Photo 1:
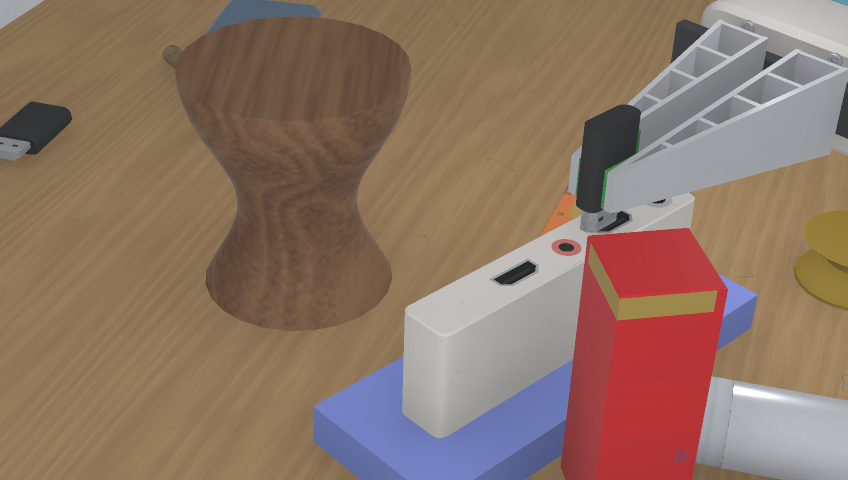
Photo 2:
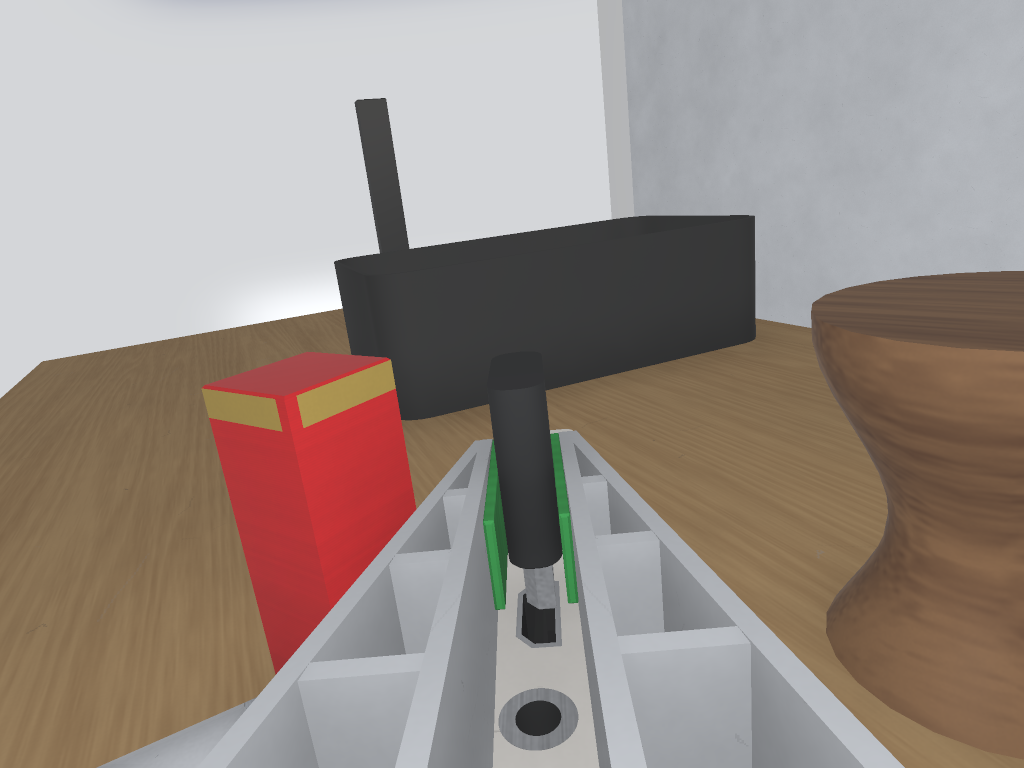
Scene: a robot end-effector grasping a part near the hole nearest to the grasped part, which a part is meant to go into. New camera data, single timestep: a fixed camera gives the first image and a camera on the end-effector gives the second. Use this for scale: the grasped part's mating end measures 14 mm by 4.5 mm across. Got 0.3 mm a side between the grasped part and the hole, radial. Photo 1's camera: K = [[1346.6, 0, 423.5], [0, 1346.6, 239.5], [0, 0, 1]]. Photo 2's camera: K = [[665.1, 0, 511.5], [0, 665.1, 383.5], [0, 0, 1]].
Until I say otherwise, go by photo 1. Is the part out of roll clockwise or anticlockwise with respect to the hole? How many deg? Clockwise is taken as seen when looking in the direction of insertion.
Anticlockwise, 1°
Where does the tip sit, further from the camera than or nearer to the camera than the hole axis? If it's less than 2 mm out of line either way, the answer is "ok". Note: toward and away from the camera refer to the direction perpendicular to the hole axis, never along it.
Nearer
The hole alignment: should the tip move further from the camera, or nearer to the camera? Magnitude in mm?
Further, 4.1 mm
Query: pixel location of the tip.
(600, 224)
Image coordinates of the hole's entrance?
(612, 222)
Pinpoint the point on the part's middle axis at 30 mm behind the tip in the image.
(610, 138)
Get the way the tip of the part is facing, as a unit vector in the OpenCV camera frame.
[-0.03, 0.83, 0.55]
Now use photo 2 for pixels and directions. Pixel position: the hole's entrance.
(538, 612)
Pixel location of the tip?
(540, 584)
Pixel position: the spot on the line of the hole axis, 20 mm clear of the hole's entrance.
(524, 497)
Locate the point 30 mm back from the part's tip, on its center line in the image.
(520, 412)
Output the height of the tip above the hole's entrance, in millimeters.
1.4 mm
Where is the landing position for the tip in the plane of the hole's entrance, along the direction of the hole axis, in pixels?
(541, 591)
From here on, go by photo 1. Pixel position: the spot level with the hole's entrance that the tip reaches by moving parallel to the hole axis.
(599, 228)
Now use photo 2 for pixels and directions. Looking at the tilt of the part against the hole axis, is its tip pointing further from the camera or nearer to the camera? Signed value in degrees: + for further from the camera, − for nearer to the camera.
0
